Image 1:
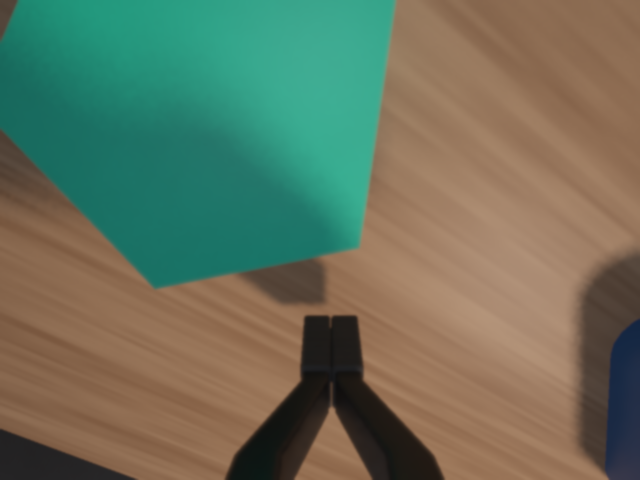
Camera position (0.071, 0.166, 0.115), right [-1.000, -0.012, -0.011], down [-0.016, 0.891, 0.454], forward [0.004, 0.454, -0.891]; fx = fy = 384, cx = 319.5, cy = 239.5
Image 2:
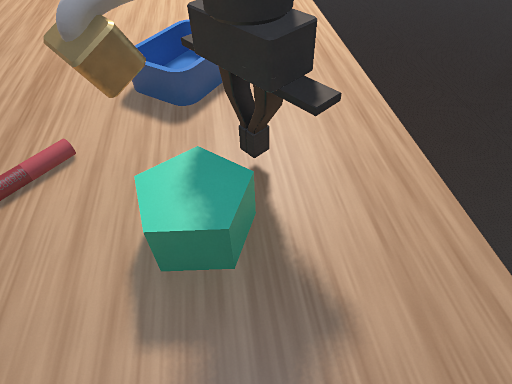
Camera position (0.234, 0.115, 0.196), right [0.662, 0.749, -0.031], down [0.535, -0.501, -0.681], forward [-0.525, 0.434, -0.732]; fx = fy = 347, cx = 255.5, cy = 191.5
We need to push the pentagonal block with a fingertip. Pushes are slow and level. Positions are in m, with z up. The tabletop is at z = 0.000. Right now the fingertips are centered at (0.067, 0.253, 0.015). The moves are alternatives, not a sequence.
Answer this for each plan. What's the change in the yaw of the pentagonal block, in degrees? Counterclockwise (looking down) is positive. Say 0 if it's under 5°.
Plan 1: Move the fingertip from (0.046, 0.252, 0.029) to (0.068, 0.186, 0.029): 22
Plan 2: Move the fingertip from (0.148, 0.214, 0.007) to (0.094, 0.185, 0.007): 18
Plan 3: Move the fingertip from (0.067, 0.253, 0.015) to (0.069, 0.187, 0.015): 25
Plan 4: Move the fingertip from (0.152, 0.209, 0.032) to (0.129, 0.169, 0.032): -23
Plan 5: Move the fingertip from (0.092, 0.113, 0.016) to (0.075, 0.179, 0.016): -21
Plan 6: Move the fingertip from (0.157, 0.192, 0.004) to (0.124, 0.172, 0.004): -23
